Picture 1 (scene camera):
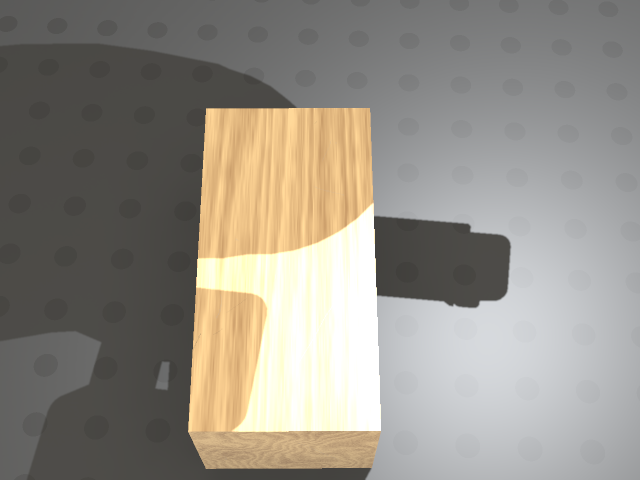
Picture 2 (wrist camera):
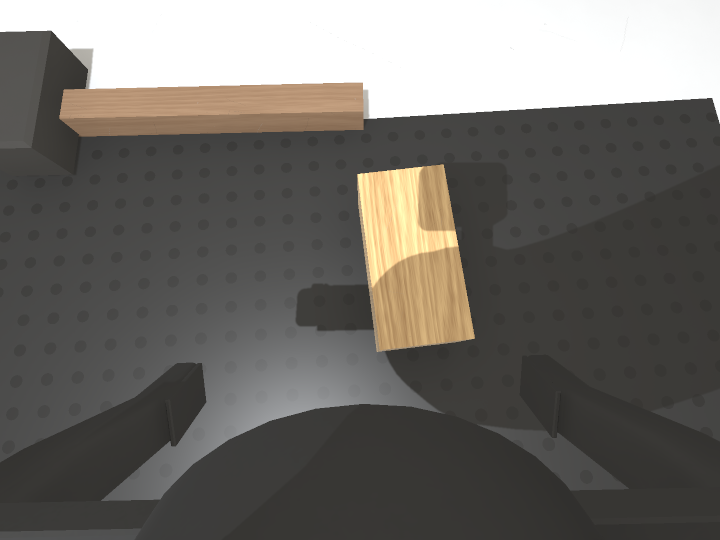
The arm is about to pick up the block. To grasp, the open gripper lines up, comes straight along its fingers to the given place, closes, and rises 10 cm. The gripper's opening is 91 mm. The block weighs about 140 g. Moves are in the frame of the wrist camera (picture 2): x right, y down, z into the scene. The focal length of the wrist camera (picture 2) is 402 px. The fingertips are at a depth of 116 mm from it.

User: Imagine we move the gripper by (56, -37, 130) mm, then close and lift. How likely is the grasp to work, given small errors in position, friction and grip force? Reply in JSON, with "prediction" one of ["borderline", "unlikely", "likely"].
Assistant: {"prediction": "unlikely"}

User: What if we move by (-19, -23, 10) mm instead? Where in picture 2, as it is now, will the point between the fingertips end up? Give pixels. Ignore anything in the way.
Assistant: (300, 298)

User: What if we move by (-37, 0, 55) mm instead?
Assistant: (275, 343)

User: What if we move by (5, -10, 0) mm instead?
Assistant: (378, 342)

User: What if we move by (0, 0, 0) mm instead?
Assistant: (362, 378)

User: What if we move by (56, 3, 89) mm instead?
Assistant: (472, 337)

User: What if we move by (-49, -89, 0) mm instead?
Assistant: (193, 70)

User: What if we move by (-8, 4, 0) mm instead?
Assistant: (335, 394)

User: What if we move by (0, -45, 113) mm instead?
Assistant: (361, 245)
